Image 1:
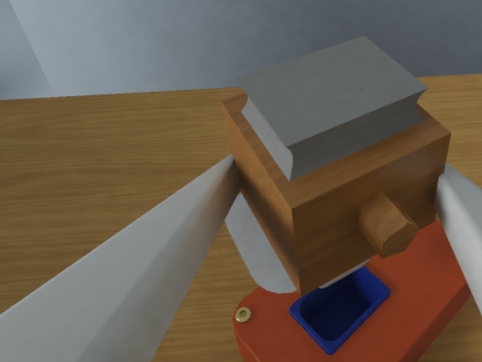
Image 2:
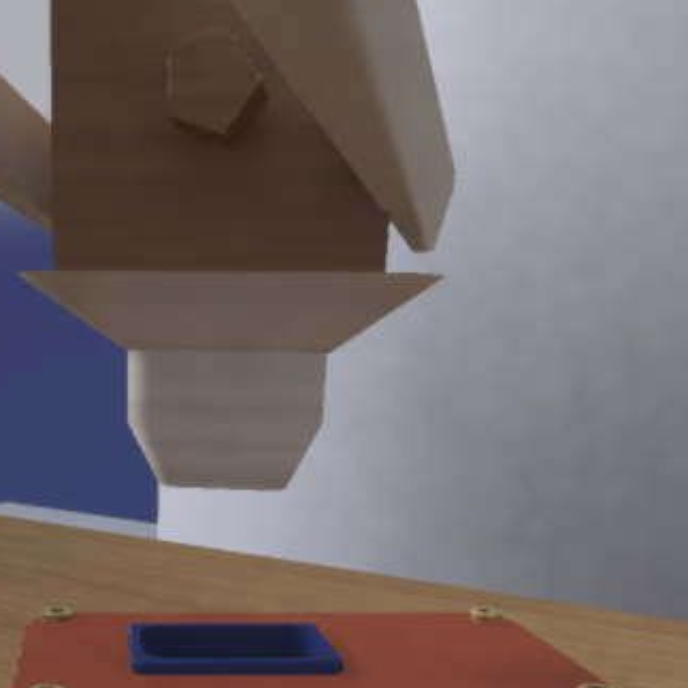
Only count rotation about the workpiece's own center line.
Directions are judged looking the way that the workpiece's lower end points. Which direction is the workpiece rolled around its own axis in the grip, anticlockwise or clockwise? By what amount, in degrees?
31.5° anticlockwise

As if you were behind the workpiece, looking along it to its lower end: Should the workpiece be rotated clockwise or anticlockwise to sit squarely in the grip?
clockwise
